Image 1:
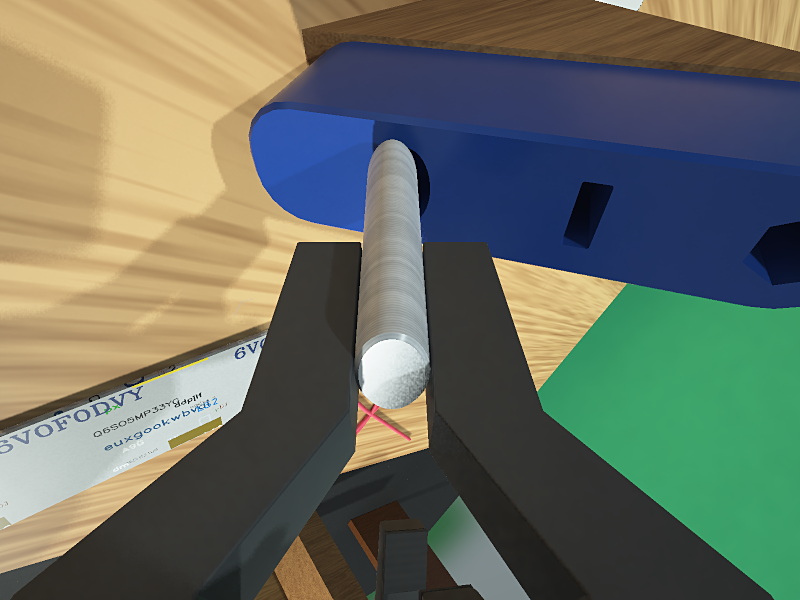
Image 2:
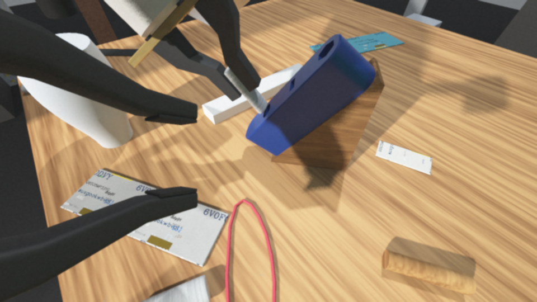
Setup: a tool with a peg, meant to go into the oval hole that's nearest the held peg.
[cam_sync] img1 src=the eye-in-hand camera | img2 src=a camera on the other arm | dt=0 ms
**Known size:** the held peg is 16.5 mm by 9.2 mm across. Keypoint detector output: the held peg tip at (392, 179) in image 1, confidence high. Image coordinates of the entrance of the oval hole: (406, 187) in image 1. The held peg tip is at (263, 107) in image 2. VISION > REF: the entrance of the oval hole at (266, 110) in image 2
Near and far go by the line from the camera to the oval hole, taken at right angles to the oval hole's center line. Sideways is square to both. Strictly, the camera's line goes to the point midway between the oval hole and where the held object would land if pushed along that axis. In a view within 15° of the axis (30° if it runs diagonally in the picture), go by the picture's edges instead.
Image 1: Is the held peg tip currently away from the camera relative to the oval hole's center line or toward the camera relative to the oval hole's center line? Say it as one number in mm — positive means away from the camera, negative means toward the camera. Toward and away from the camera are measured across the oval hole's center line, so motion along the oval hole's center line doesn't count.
-2.1
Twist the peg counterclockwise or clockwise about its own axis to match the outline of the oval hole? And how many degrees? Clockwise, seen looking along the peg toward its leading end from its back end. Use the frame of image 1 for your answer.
1° counterclockwise
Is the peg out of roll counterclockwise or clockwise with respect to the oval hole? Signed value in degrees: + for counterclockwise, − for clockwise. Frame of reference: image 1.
-1
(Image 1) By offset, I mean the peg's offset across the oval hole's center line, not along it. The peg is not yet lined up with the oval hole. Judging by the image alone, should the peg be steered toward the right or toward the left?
Toward the right
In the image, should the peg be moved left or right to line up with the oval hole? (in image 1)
Right
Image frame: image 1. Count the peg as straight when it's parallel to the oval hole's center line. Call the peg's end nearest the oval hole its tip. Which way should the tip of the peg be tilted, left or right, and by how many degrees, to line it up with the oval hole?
Right, 16 degrees
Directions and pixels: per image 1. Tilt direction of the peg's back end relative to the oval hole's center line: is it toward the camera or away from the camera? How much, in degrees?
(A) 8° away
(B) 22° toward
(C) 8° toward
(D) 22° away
C
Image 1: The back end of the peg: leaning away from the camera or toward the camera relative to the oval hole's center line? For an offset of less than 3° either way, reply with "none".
Toward
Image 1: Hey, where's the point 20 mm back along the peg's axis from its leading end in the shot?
(392, 251)
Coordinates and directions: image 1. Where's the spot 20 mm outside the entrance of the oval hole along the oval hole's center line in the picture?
(372, 253)
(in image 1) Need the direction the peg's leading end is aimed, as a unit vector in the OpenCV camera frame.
[0.00, -0.74, 0.67]
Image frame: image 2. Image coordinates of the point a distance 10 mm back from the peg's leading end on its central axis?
(256, 99)
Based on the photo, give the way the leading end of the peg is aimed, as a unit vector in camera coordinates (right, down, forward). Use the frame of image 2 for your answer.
[0.58, 0.59, 0.56]
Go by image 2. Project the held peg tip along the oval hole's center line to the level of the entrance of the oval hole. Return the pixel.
(266, 109)
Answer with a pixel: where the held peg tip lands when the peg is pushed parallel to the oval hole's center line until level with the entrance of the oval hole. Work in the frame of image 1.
(396, 171)
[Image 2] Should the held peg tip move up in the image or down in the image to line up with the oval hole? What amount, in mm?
0.4 mm down
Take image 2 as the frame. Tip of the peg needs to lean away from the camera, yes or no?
No
